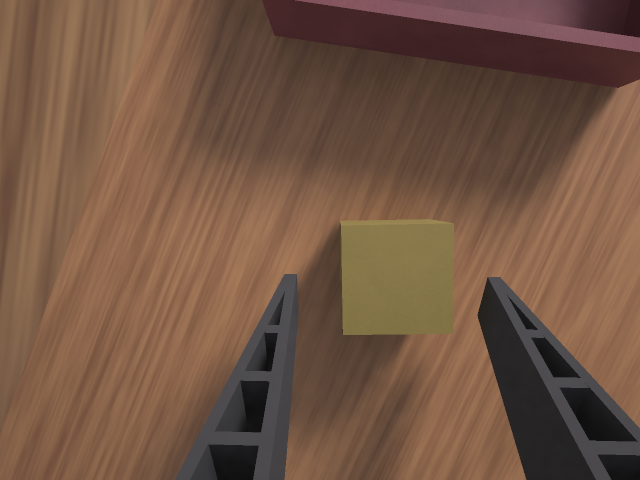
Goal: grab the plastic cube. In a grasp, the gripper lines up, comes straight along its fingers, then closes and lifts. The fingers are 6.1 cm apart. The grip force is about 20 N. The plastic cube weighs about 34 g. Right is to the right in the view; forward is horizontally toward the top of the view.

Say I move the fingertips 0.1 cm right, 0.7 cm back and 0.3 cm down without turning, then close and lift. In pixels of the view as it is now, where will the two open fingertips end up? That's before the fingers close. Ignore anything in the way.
(301, 311) and (482, 315)

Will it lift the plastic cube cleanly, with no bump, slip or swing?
Yes.
